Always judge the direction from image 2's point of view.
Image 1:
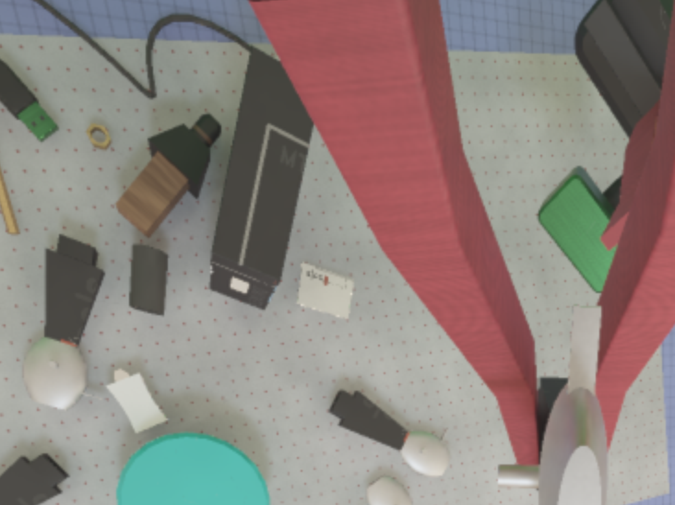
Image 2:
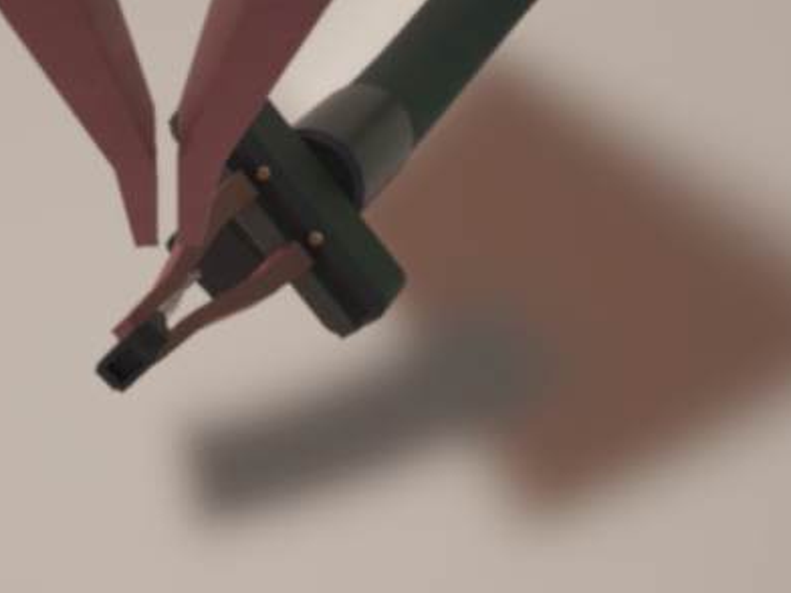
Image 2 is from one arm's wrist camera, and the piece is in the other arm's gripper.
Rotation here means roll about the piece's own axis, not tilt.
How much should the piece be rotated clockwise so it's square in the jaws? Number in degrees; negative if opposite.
4
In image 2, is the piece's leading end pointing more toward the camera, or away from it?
Toward
